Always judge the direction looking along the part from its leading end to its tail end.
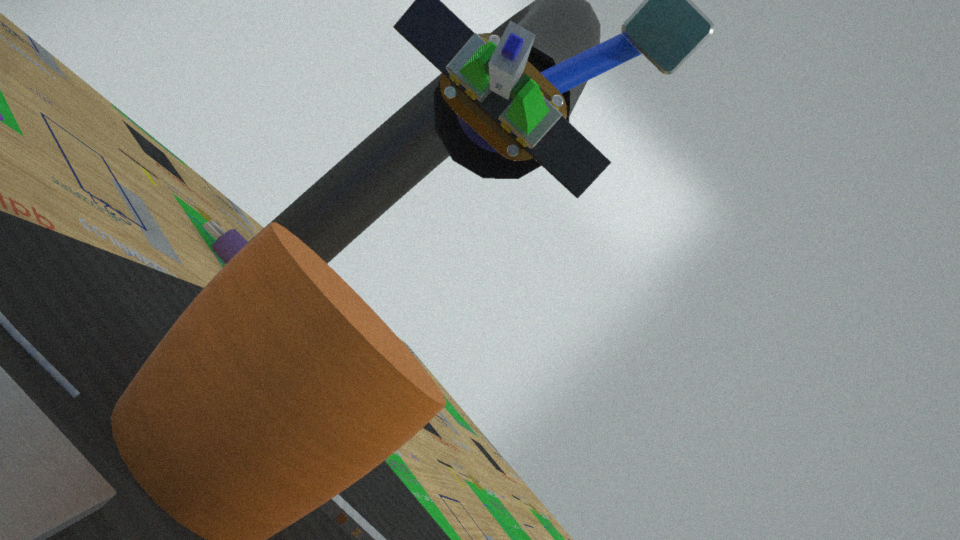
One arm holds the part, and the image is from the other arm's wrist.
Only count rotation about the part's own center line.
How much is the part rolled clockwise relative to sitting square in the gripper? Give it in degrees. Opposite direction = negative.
-13.8
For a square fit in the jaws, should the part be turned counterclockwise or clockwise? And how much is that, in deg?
13.8 deg clockwise
